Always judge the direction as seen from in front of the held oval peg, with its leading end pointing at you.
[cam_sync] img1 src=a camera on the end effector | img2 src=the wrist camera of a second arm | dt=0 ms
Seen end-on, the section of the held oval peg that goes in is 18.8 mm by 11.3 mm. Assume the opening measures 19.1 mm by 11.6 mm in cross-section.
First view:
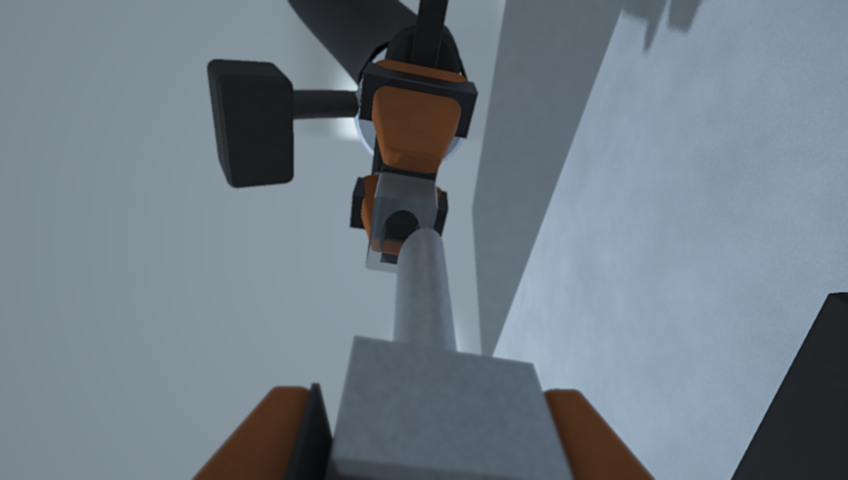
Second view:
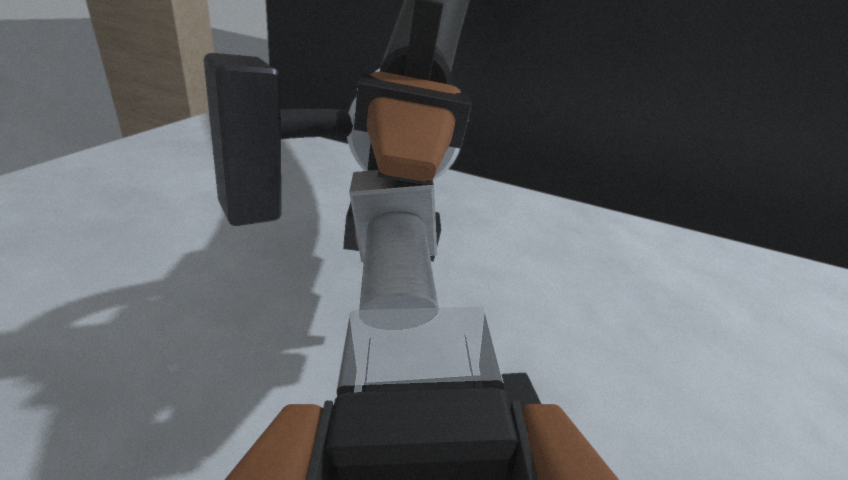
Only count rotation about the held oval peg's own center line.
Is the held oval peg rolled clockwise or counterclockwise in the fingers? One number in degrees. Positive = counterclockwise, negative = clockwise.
14
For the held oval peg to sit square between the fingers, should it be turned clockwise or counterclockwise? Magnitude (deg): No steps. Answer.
Clockwise, 14°
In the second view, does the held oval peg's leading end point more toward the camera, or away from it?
Toward
